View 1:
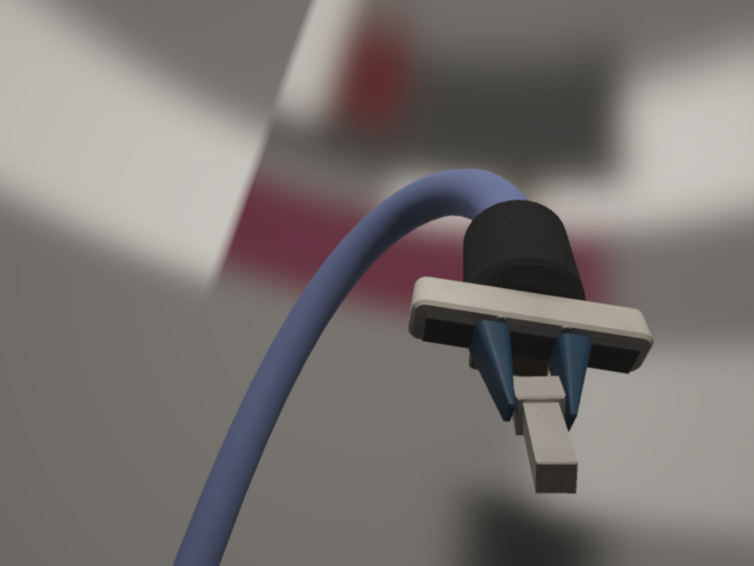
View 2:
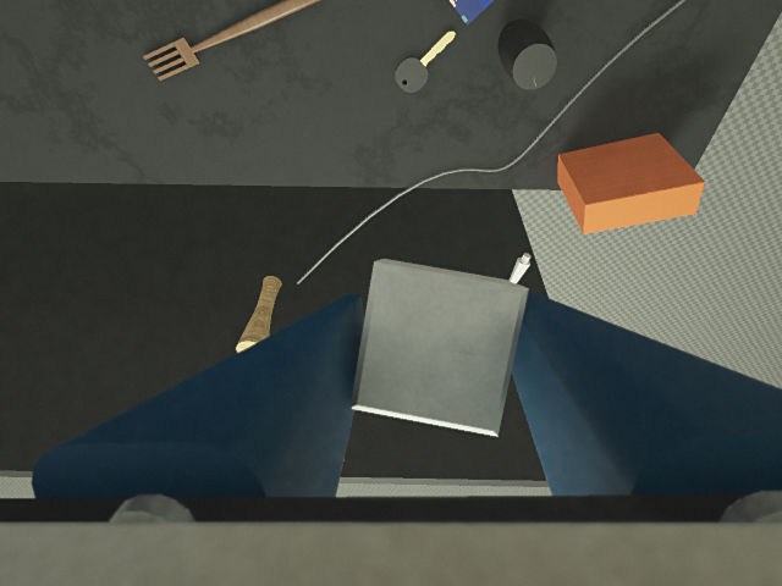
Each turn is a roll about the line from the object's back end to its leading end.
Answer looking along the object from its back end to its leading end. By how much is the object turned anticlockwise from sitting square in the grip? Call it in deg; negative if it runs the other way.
-13

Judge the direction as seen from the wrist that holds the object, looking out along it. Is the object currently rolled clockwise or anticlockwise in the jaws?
Clockwise

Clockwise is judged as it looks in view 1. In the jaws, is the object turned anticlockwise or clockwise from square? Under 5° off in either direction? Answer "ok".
Anticlockwise

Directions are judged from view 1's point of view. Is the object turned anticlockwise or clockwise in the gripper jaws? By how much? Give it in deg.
13° anticlockwise
